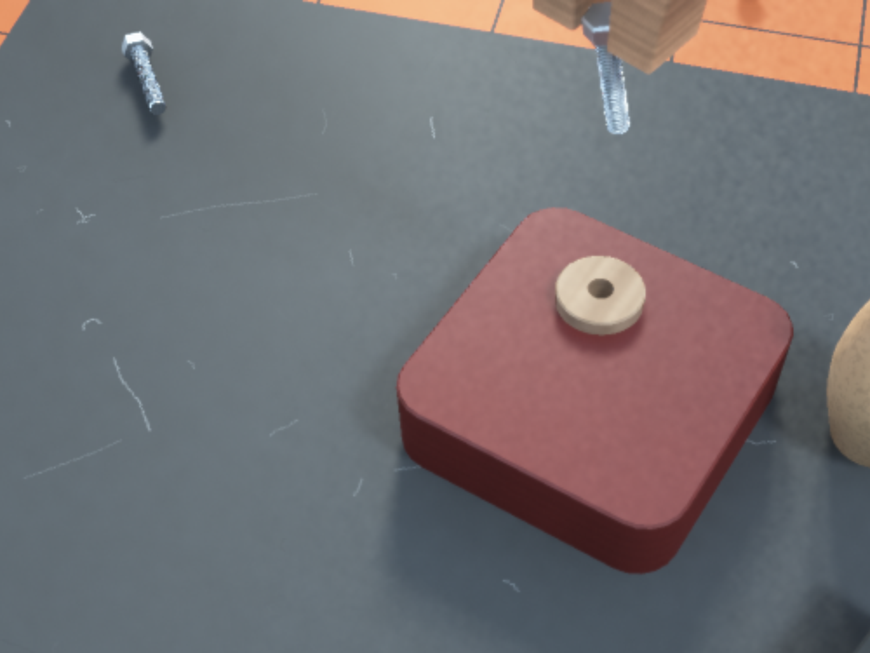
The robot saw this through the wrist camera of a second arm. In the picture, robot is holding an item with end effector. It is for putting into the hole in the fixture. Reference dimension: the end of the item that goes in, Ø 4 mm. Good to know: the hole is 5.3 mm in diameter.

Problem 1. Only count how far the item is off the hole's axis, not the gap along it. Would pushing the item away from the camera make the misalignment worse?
Yes
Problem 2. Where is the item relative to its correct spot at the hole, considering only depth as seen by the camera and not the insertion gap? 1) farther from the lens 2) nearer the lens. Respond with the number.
1
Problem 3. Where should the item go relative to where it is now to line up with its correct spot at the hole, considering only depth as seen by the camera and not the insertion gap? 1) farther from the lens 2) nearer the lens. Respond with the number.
2
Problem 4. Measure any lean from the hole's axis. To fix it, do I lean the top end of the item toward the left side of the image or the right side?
Right side
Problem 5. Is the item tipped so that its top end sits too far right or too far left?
left
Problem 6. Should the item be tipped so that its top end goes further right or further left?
right
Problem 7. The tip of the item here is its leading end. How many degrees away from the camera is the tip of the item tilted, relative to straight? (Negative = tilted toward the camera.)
4°
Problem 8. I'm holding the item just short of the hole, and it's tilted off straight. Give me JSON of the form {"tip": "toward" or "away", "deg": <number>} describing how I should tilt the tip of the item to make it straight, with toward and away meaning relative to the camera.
{"tip": "toward", "deg": 4}
